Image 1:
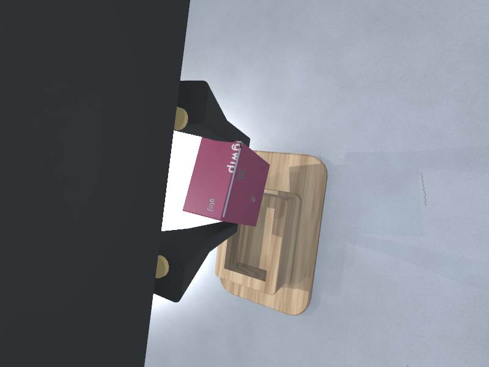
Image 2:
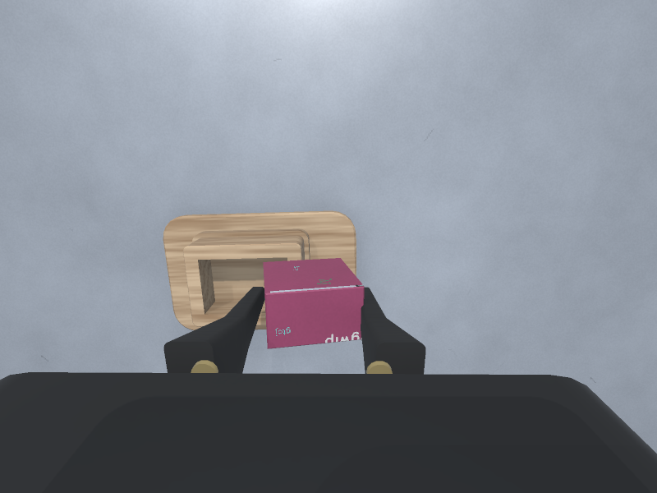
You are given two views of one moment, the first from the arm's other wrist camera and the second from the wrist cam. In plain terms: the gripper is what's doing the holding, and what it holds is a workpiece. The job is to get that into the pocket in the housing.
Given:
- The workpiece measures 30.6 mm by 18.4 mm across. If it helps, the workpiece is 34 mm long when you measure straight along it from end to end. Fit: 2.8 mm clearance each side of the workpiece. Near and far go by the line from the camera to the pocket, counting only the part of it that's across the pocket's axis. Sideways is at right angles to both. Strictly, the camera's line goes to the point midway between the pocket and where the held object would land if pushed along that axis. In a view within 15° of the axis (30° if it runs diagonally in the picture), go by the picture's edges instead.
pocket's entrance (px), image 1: (248, 240)
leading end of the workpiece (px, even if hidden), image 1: (246, 192)
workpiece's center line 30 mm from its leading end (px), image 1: (215, 178)
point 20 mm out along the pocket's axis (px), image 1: (228, 248)
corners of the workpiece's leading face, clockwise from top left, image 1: (238, 161), (269, 165), (255, 225), (224, 217)
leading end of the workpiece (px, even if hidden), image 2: (302, 281)
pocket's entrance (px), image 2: (245, 286)
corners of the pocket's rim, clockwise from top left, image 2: (197, 259), (287, 257), (290, 312), (204, 314)
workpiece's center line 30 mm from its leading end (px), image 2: (314, 312)
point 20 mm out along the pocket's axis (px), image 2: (231, 306)
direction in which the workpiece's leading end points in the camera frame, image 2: [-0.19, -0.24, 0.95]
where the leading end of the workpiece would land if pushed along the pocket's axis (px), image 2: (303, 279)
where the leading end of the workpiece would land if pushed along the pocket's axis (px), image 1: (249, 192)

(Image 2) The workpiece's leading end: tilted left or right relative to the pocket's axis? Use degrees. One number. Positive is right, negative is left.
-10

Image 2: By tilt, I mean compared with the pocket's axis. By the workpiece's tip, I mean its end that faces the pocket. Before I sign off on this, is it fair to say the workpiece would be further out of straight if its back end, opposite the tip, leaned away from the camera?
No

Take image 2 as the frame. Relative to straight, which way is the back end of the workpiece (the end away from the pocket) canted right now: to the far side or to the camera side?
Camera side

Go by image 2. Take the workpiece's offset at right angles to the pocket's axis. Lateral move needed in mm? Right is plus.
-20.5 mm

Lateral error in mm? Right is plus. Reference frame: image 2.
20.5 mm

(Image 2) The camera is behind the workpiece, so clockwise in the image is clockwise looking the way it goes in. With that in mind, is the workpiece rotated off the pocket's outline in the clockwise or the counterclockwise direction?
It's rotated off in the clockwise direction.

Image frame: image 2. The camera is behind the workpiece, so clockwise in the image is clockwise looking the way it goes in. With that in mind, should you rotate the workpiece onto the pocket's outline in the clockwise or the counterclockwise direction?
Rotate it in the counterclockwise direction.

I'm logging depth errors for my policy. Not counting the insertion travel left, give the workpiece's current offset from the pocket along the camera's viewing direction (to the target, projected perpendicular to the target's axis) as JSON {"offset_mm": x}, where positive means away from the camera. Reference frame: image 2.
{"offset_mm": -13.2}

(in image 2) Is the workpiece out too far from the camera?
No
